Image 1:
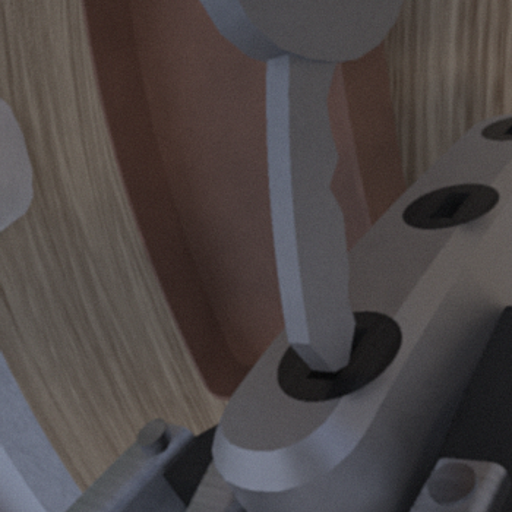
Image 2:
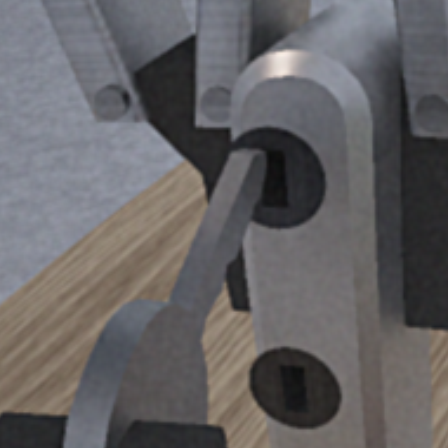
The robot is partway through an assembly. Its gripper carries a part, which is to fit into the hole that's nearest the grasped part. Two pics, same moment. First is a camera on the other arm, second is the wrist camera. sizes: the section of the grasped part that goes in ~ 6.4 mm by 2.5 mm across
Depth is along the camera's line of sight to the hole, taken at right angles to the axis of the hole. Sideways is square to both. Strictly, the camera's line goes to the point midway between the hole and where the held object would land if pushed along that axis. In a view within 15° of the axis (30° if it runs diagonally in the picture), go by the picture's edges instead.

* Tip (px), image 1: [330, 367]
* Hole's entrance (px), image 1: [338, 353]
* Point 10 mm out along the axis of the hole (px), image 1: [300, 254]
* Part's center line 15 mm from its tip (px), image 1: [307, 181]
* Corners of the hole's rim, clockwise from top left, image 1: [341, 328], [369, 329], [334, 381], [305, 378]
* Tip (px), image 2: [254, 156]
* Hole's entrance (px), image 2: [273, 178]
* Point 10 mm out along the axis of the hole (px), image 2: [238, 217]
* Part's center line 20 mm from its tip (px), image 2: [195, 299]
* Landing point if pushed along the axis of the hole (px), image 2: [259, 152]
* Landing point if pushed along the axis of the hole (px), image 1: [335, 378]
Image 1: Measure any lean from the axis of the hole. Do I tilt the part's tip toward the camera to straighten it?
No.
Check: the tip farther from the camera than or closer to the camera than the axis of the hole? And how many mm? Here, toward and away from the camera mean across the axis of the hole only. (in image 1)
3 mm closer
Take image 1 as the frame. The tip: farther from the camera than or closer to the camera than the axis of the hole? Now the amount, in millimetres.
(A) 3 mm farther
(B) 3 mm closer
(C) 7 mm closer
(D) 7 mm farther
B
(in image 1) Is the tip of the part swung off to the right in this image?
No.
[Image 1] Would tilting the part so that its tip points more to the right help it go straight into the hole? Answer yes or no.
yes
